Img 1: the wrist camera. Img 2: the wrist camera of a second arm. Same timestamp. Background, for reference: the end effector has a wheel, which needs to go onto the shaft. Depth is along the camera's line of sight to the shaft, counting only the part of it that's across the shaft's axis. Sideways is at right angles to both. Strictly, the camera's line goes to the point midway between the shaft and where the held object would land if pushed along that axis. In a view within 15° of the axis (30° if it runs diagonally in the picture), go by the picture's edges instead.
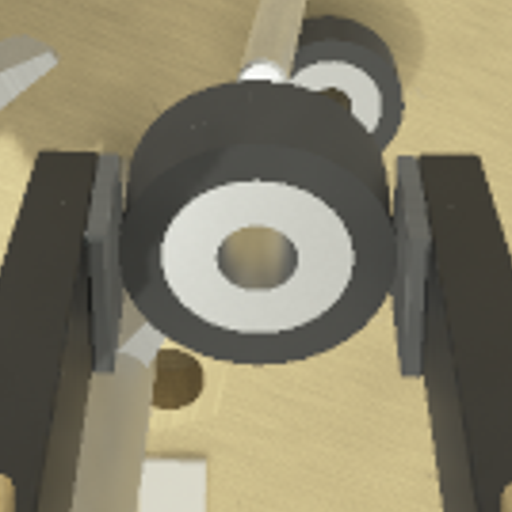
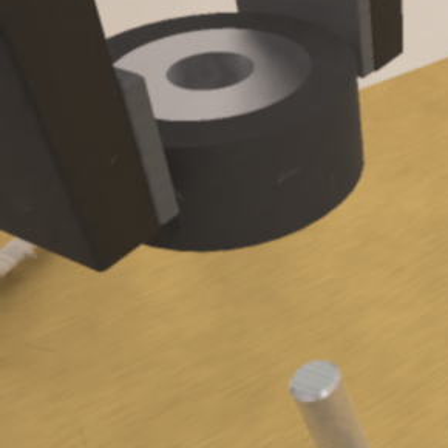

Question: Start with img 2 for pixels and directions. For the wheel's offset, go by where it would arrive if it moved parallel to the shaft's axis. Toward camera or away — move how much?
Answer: 4.8 mm toward the camera.
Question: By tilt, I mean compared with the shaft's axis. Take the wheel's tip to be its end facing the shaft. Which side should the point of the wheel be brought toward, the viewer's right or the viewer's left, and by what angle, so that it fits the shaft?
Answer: The viewer's right, 9.2°
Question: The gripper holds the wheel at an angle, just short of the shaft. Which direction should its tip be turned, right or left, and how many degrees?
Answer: Right, 9.2 degrees
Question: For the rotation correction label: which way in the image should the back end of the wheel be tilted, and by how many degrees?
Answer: Left, 9.2°
